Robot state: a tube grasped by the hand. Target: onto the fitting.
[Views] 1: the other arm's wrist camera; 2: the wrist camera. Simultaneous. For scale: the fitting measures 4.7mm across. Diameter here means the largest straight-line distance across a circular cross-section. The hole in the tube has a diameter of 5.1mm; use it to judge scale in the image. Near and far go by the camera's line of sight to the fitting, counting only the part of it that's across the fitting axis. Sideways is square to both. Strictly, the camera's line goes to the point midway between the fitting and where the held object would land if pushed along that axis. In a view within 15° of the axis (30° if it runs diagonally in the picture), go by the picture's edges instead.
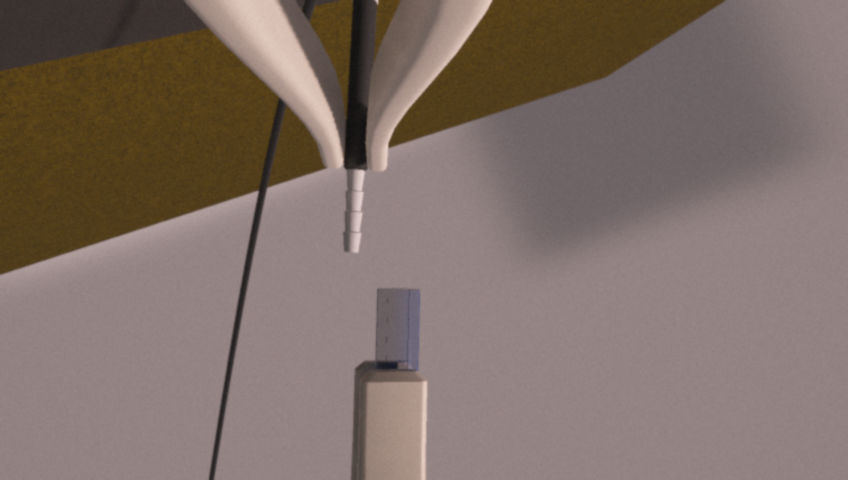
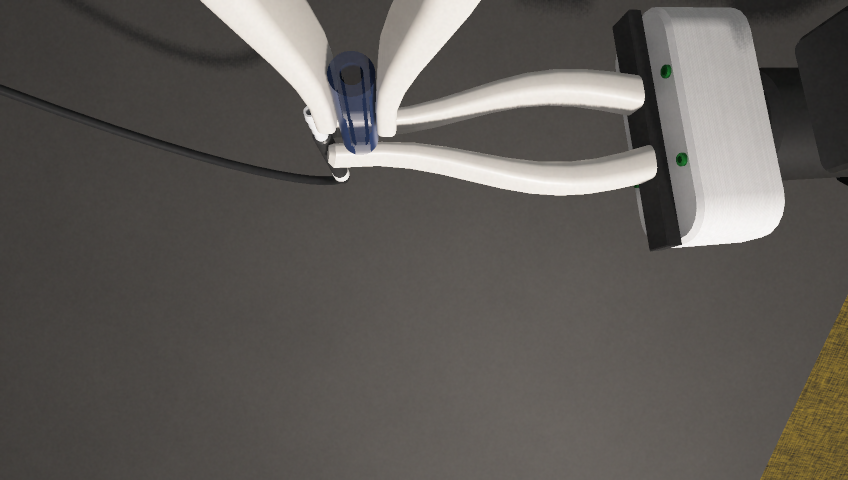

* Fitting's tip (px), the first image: (351, 251)
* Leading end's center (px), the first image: (398, 288)
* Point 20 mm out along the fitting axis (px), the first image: (346, 328)
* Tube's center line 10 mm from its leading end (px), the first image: (397, 331)
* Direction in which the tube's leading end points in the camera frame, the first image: [0.02, -1.00, 0.05]
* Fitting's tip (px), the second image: (309, 111)
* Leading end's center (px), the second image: (360, 138)
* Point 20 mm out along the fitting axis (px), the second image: (295, 83)
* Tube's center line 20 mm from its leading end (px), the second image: (357, 114)
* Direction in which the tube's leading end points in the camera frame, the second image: [-0.06, 0.14, 0.99]
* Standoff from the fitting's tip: 7.6 mm
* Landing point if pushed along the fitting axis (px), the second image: (363, 146)
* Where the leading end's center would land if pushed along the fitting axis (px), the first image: (400, 256)
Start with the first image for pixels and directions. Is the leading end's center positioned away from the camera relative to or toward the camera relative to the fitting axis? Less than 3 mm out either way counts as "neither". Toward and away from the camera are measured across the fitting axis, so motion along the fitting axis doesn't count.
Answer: Toward
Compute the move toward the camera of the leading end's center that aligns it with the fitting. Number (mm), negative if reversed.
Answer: -15.5
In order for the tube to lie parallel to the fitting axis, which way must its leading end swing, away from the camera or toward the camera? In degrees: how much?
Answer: 4° toward
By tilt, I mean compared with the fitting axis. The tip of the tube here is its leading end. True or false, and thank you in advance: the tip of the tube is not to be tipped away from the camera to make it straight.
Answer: True
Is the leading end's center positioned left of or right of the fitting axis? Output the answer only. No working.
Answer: Right
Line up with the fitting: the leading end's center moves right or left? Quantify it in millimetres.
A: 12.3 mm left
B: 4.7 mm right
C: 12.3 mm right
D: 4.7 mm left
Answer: A
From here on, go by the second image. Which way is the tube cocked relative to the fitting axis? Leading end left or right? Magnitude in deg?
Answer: 3° left
